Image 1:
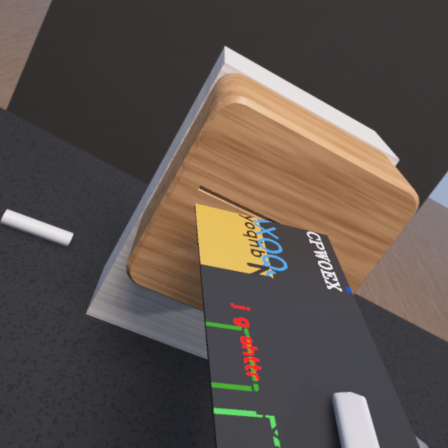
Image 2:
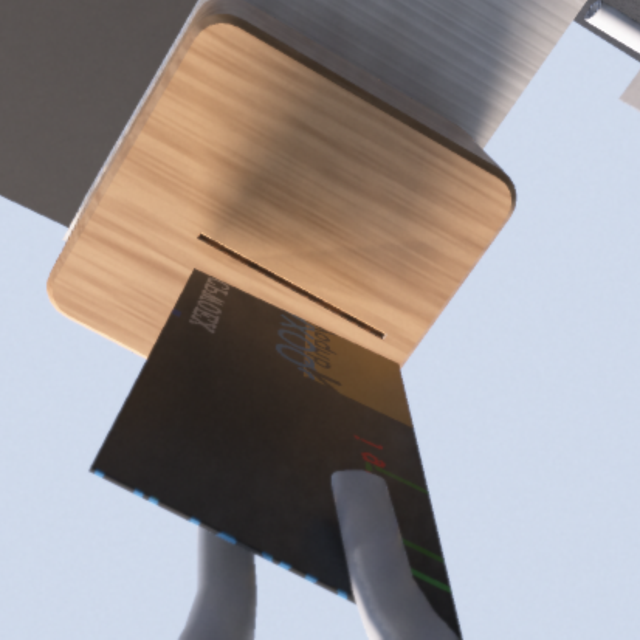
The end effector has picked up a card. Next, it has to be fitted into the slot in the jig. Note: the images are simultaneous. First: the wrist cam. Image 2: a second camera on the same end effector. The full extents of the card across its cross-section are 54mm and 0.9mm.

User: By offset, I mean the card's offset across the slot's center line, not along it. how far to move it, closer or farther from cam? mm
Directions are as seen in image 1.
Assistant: farther, 3 mm
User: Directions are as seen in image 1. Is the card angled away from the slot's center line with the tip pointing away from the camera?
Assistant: No
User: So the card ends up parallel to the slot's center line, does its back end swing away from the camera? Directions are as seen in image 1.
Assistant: No
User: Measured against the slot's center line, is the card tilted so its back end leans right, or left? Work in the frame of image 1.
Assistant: Right
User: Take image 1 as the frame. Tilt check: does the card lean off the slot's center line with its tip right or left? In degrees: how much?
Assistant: Left, 5°
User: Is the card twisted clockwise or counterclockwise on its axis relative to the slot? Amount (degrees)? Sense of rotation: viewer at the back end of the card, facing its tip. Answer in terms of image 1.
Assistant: Counterclockwise, 7°
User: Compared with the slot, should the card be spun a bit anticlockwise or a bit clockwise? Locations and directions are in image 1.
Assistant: clockwise
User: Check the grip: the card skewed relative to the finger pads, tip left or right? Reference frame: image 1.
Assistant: Left
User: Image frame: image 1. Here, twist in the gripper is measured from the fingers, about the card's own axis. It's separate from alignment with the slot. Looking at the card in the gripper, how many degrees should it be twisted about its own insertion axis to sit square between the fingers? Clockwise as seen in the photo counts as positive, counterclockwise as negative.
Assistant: -25°
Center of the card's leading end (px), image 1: (264, 220)
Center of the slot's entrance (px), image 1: (262, 217)
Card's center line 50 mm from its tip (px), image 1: (295, 333)
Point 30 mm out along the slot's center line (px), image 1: (268, 263)
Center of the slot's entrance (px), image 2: (293, 286)
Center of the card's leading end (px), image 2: (294, 316)
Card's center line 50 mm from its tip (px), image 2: (285, 421)
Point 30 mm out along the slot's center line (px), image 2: (302, 355)
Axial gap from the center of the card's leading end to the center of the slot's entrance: 8 mm
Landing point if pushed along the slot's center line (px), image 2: (292, 299)
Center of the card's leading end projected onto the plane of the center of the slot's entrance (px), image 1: (262, 209)
